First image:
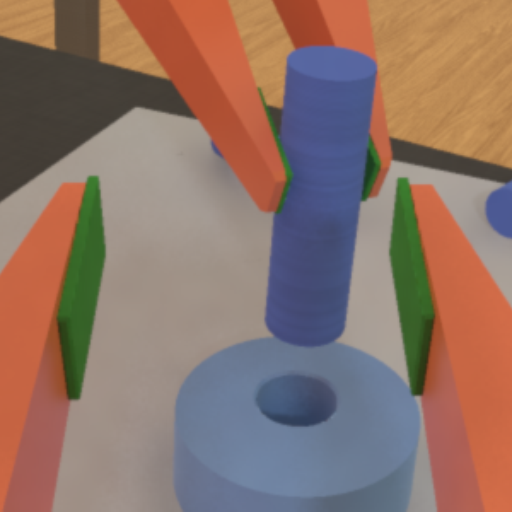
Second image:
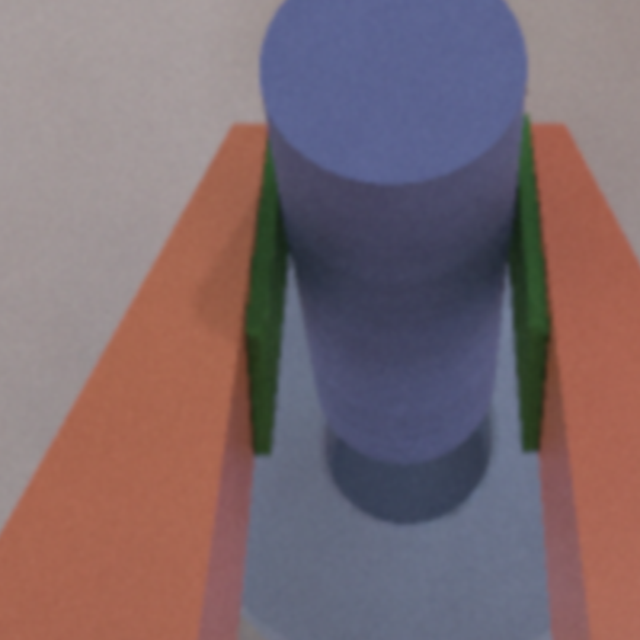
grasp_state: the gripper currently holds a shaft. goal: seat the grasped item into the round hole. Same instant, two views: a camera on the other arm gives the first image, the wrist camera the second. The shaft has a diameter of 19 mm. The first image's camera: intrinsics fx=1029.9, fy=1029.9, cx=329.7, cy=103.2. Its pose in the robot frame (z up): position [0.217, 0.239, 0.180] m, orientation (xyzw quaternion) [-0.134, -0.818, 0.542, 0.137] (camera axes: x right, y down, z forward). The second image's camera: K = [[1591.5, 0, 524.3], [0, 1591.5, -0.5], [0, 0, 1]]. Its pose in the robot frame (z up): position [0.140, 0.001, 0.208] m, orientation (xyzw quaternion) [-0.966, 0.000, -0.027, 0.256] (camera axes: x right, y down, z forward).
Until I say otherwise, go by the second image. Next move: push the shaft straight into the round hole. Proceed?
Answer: Not yet. Tilt the shaft's top 3° toward the bottom of the picture, pivoting on its tip. Move the shaft 1 mm toward the bottom of the picture. Then guide it straight in.
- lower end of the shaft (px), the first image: (305, 321)
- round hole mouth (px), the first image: (297, 397)
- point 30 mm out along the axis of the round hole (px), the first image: (305, 291)
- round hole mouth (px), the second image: (408, 436)
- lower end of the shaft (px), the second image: (405, 373)
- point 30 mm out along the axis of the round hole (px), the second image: (405, 360)
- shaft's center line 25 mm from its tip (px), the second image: (402, 283)
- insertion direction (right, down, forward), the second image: [-0.05, 0.49, 0.87]
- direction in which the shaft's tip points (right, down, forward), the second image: [-0.05, 0.53, 0.84]
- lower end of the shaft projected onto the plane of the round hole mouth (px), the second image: (408, 429)
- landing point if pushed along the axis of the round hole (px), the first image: (298, 399)
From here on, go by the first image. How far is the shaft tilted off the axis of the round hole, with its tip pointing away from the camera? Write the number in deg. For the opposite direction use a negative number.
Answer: 2
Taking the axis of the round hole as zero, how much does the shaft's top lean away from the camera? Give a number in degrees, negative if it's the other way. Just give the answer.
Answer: -2
